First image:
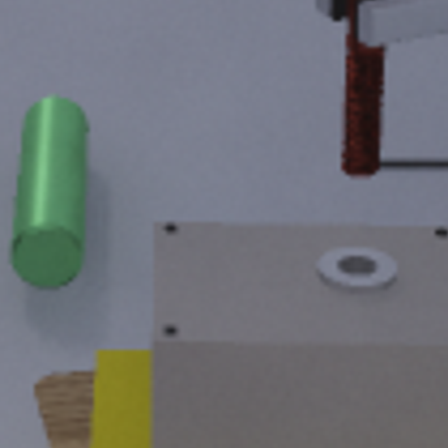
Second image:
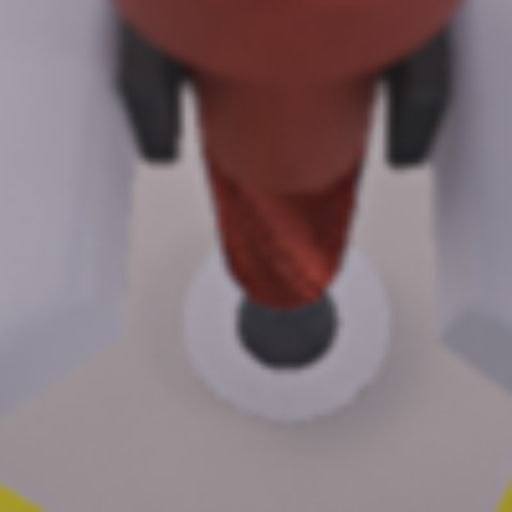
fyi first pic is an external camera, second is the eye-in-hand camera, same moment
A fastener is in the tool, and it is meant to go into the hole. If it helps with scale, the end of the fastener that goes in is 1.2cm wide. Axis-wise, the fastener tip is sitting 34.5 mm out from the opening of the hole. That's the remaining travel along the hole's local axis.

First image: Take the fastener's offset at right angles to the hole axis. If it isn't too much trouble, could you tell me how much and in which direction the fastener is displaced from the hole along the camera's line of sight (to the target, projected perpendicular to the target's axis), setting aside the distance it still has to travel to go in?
1.6 mm toward the camera
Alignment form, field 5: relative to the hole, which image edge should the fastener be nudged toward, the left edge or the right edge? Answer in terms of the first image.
Right edge
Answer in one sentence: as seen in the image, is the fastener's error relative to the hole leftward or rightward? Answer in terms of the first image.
Its error is leftward.
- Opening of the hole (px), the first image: [357, 265]
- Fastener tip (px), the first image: [360, 169]
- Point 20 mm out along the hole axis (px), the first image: [361, 209]
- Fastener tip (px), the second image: [283, 252]
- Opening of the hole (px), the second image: [287, 321]
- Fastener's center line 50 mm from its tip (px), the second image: [285, 52]
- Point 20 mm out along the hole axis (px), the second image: [288, 296]
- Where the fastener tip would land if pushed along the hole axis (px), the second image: [282, 305]
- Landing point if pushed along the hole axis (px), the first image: [353, 268]
